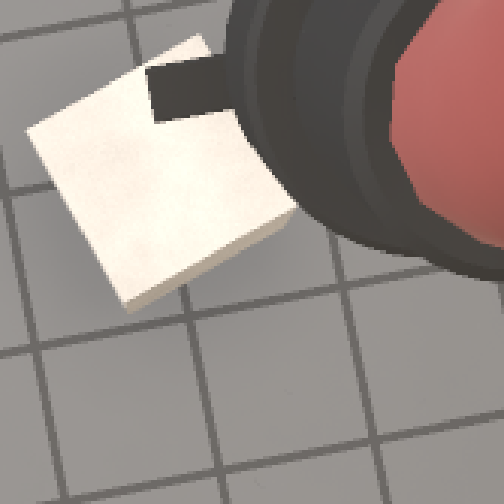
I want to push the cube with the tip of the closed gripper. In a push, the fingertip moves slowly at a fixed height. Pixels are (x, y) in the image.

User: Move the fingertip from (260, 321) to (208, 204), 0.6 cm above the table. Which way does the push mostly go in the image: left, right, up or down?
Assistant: up

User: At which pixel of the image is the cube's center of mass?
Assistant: (161, 181)

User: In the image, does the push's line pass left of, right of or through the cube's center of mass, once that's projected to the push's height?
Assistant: Right of it

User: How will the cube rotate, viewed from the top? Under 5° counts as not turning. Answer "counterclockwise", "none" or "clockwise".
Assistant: counterclockwise
